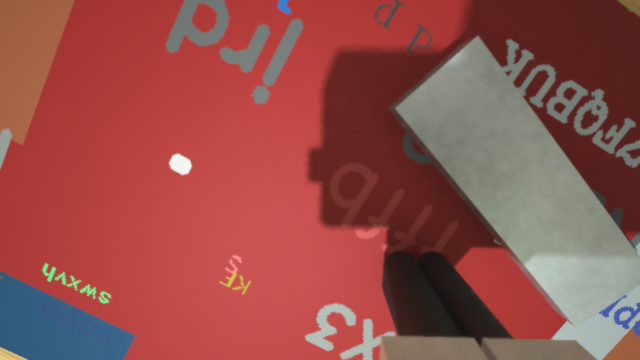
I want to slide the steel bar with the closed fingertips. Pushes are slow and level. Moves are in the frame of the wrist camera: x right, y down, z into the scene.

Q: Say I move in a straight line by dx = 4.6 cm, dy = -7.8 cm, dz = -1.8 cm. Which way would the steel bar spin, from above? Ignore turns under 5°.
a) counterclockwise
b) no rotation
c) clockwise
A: c
